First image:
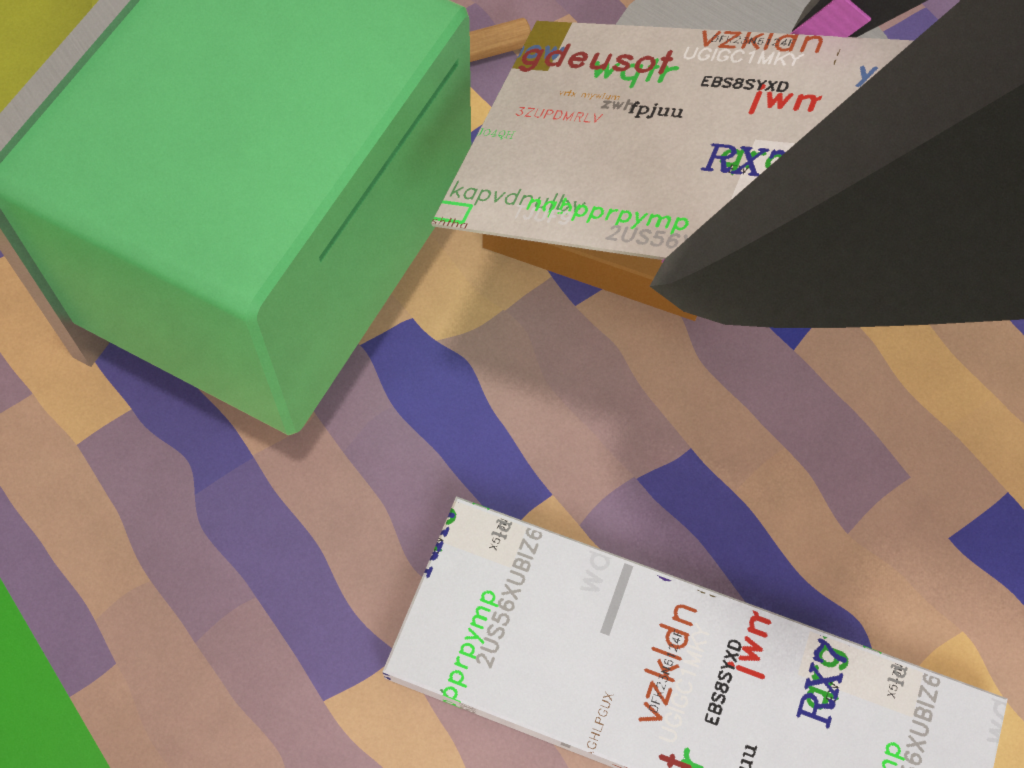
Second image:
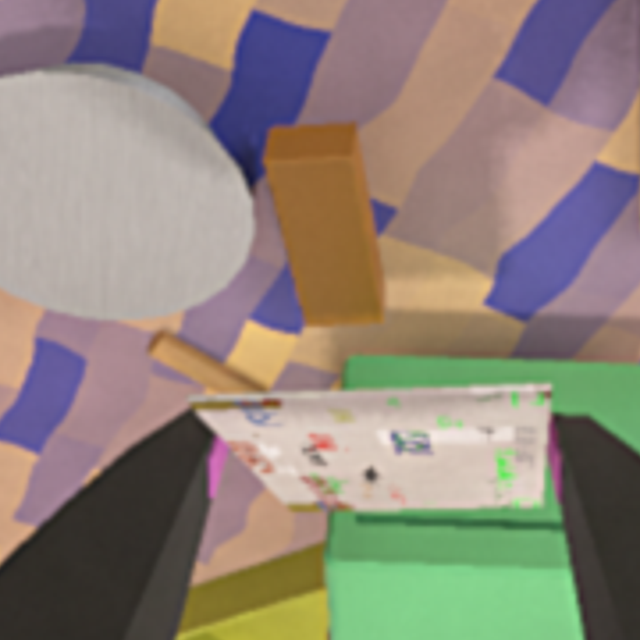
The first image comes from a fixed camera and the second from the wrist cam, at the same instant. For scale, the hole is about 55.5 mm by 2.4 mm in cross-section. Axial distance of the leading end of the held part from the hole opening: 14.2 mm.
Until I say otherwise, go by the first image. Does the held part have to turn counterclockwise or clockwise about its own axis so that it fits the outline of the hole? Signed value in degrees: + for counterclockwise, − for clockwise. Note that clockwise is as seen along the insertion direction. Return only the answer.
-1
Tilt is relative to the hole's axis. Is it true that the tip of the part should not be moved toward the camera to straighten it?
No
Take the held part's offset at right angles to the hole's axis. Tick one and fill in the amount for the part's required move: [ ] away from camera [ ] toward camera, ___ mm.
Toward camera, 3 mm
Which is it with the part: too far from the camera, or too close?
Too far from the camera, 3 mm.
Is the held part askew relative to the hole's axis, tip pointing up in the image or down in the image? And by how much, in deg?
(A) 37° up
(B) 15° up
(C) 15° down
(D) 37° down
C
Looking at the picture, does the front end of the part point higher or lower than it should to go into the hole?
lower
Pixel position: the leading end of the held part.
(486, 119)
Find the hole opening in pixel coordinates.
(391, 156)
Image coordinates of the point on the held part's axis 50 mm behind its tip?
(719, 141)
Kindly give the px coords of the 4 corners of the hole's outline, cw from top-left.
(458, 57), (458, 65), (320, 263), (319, 257)
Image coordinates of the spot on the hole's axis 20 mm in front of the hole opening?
(478, 197)
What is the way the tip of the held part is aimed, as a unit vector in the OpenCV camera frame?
[-0.86, -0.18, 0.47]
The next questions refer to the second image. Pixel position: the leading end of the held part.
(415, 506)
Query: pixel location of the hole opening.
(476, 523)
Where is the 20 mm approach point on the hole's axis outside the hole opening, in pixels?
(481, 471)
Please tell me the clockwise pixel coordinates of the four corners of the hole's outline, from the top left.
(355, 514), (598, 522), (599, 532), (354, 523)
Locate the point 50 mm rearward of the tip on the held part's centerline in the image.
(391, 451)
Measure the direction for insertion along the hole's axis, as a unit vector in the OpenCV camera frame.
[-0.01, 0.77, 0.63]
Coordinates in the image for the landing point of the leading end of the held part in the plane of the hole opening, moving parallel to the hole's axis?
(414, 542)
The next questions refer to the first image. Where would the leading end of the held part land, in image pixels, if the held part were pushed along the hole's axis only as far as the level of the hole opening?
(424, 91)
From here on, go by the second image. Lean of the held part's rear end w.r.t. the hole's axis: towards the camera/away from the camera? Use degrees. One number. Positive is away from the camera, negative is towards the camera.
-22
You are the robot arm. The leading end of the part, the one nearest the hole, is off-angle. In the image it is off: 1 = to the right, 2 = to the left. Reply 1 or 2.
1
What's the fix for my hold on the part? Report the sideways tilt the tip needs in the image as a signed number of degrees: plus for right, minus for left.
-4°
